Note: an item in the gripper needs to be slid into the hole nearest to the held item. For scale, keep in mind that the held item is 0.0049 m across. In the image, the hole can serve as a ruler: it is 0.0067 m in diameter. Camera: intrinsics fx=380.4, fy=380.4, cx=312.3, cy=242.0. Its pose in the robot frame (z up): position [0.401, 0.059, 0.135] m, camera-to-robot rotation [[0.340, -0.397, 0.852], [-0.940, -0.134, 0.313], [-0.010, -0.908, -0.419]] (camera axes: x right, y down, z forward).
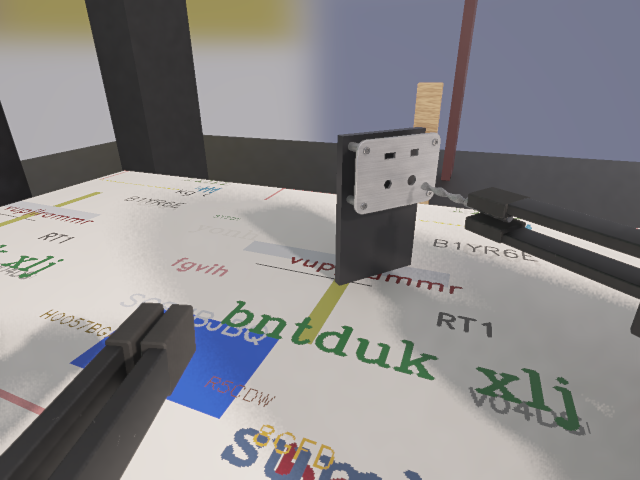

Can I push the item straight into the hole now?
Not yet. Shift the item 1.9 mm closer to the camera. Then slide it straight in.
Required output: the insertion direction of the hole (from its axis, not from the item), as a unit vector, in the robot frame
[0.67, 0.74, 0.00]
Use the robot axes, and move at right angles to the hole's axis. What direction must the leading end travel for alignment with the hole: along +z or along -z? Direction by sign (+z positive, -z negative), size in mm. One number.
1.2
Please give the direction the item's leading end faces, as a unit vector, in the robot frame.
[0.66, 0.75, 0.03]
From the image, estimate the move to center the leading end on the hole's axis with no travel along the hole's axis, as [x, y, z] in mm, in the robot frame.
[-1.1, 1.0, 1.2]
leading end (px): x=423, y=185
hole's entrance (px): x=411, y=180
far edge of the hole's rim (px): x=415, y=181
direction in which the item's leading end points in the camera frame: [-0.48, -0.39, 0.78]
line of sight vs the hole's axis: 45°
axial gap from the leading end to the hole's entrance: 8.5 mm
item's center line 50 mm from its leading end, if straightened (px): x=493, y=209
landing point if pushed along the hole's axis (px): x=413, y=181
